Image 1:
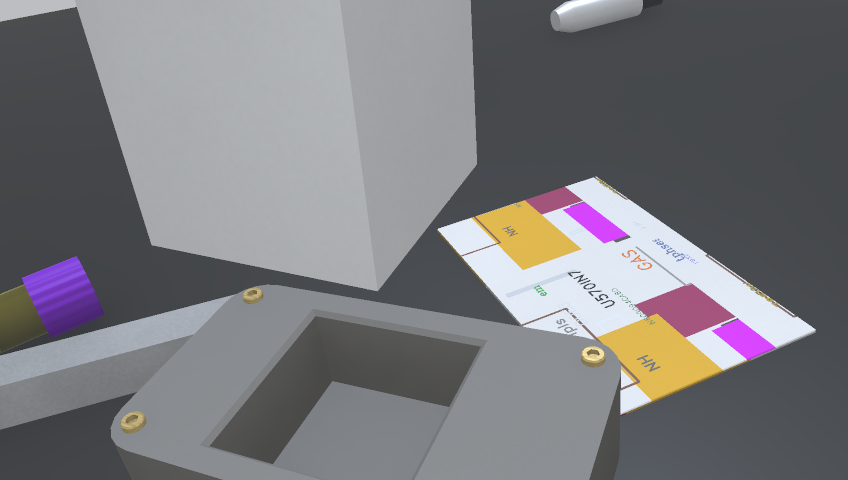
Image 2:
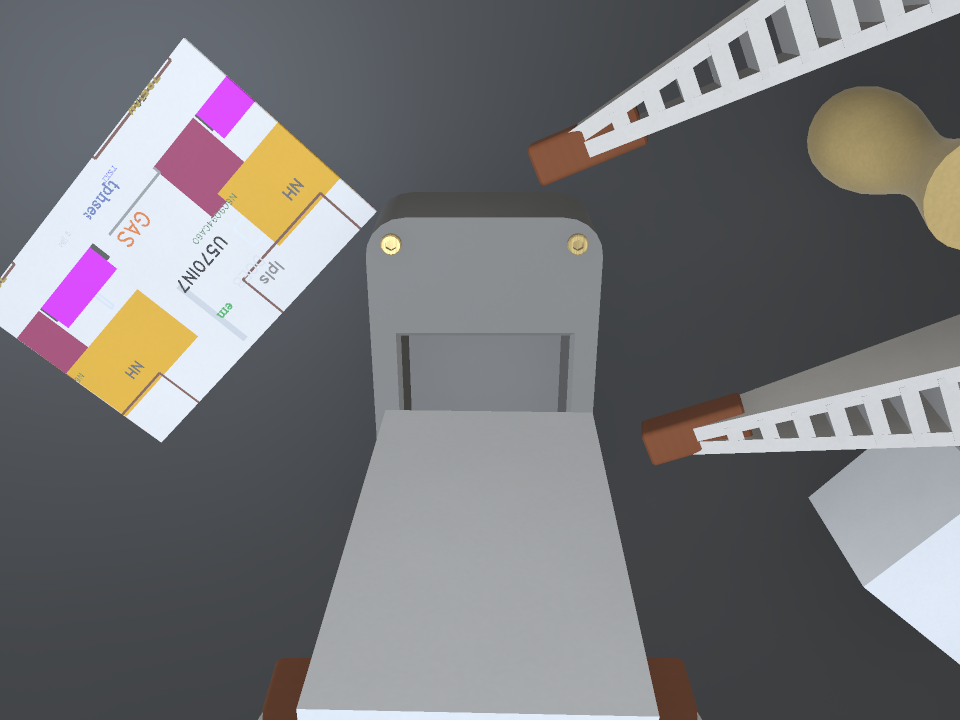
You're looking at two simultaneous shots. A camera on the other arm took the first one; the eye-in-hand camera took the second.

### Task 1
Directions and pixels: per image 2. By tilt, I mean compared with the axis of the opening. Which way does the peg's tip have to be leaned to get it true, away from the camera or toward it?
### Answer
Toward
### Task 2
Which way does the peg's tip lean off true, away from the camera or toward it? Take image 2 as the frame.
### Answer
Away
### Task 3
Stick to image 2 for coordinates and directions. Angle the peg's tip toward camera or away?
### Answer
toward
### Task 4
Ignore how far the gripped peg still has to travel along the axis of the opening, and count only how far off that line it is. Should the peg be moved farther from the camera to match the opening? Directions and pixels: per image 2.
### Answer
Yes
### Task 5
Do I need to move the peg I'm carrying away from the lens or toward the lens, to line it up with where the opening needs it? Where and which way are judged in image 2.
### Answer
I need to move it away from the lens.
